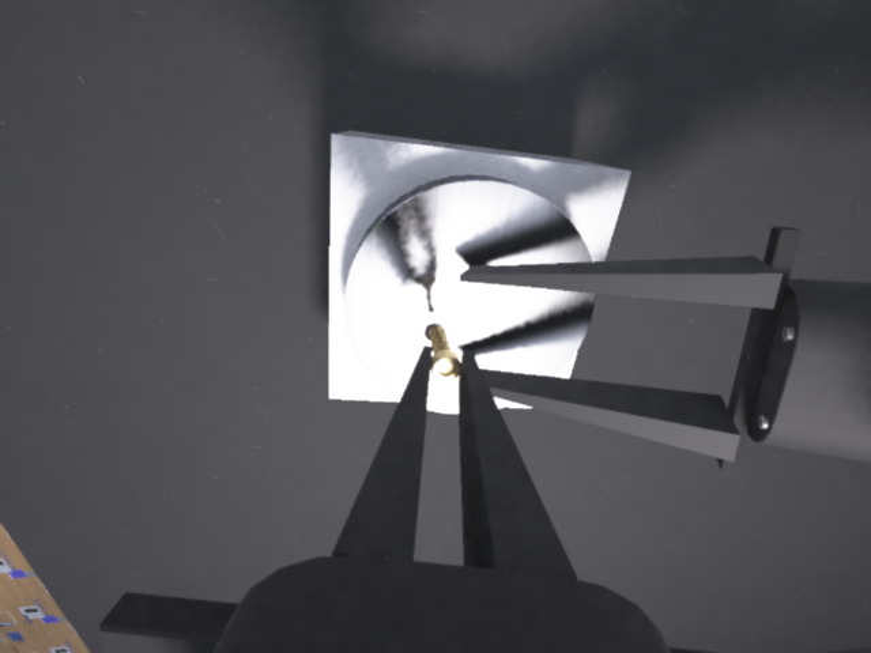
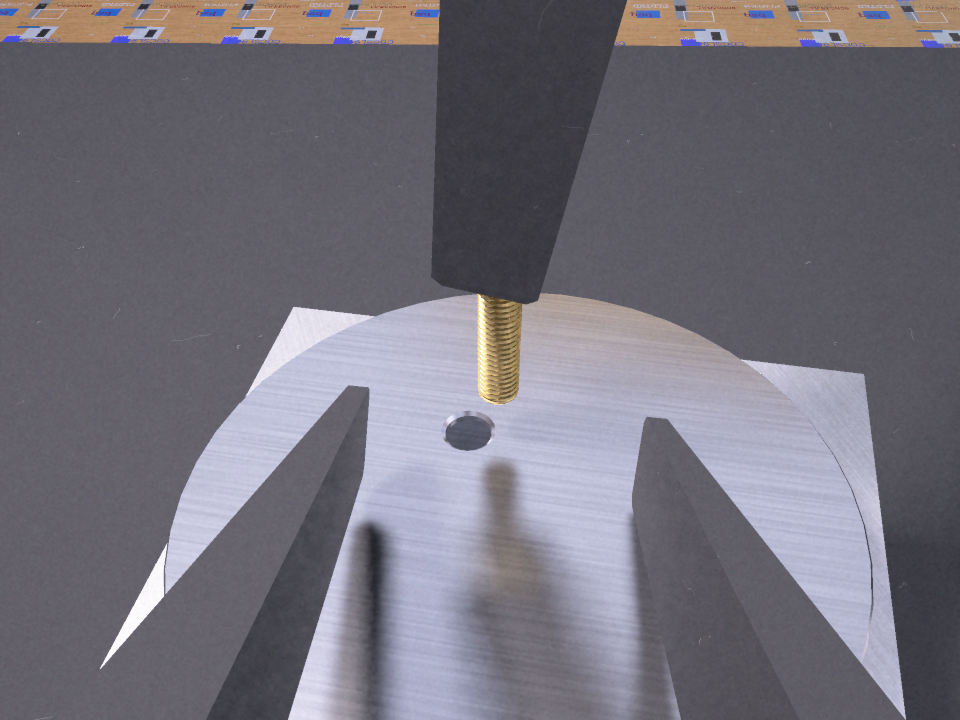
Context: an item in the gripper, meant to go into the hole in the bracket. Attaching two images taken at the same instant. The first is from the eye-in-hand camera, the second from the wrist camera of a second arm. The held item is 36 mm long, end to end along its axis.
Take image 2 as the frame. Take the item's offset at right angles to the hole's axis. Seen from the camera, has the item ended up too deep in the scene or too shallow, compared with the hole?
Too shallow

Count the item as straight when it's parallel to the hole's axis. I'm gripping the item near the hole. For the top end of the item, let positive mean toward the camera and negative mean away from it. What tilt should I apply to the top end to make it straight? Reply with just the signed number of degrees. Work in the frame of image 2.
-2

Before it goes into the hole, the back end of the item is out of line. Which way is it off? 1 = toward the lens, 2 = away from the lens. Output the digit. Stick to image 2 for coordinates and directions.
1

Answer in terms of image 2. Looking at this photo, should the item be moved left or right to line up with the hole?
It should be moved left.

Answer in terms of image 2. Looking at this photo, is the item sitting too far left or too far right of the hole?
It's sitting too far right.
